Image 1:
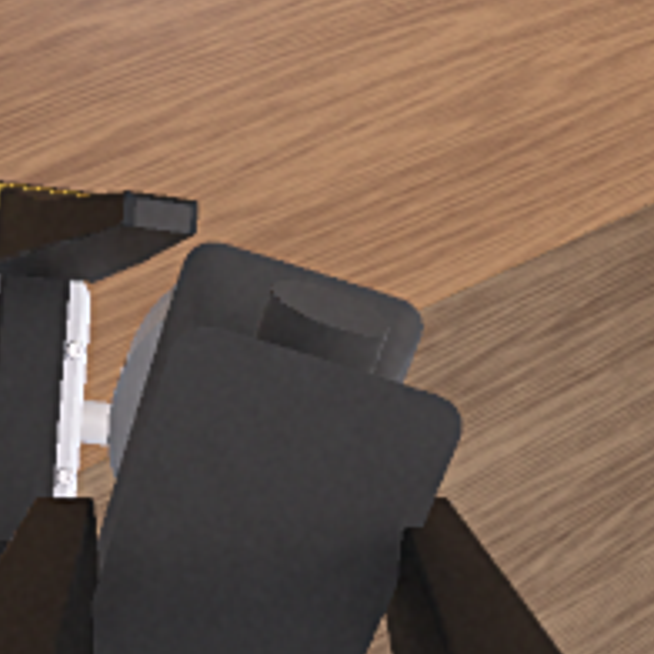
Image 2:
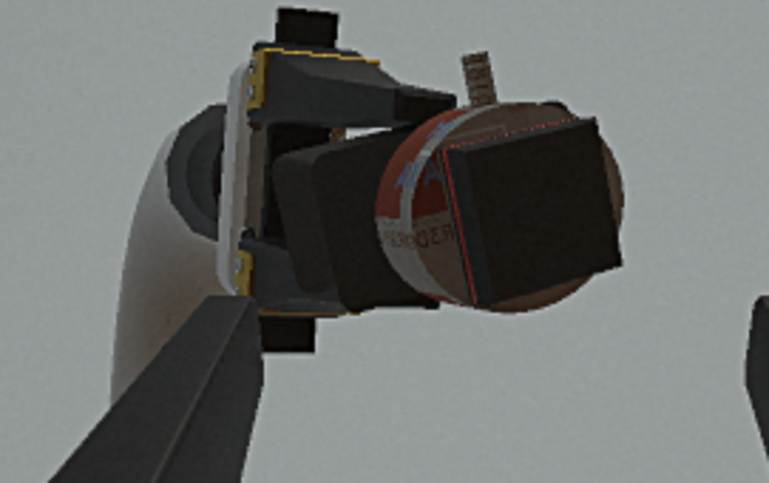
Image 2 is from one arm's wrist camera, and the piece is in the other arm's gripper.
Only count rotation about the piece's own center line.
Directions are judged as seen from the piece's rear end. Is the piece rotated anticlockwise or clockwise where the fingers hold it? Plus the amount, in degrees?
17° clockwise

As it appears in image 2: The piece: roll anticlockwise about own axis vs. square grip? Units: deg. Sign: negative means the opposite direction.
17

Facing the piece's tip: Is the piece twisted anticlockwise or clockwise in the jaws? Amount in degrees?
17° anticlockwise

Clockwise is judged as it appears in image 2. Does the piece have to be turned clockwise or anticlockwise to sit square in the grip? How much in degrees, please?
17° clockwise

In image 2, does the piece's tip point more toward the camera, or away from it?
Toward
